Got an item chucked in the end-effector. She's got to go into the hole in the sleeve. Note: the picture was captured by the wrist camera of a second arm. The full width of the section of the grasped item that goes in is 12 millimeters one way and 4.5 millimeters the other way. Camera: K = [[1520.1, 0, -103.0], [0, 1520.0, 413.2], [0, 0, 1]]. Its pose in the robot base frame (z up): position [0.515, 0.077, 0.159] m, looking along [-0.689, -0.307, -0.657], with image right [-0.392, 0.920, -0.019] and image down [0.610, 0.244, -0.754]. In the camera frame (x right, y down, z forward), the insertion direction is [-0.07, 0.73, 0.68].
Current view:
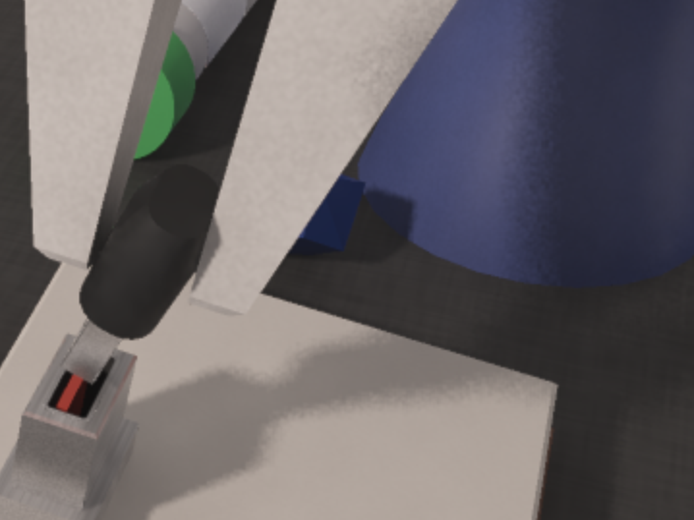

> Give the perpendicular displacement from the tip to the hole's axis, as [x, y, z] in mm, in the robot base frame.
[3.1, 0.1, 0.0]
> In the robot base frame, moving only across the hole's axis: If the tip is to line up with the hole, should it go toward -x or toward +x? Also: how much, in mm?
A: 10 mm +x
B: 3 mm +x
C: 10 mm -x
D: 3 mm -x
B
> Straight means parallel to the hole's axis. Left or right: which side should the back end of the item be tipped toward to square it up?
Left
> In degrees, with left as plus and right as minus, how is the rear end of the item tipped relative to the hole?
-12°
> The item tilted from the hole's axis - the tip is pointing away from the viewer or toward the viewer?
away
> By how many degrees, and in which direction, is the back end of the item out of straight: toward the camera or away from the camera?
17°, toward the camera
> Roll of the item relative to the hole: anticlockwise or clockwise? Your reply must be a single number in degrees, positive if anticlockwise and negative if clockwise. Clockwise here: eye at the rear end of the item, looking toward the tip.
-1
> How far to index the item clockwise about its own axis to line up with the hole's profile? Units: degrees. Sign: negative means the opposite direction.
-1
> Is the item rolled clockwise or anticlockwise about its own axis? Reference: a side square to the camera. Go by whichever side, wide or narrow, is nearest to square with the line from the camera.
anticlockwise
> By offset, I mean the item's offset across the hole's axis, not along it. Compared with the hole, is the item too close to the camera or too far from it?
Too far
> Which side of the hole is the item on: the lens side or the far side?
the far side
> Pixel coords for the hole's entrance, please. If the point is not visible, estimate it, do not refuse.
(81, 382)
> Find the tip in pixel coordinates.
(94, 340)
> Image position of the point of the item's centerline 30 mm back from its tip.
(183, 202)
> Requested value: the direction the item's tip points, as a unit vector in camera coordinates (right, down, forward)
[-0.20, 0.45, 0.87]
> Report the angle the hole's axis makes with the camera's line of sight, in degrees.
49°
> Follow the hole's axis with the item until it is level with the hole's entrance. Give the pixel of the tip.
(88, 367)
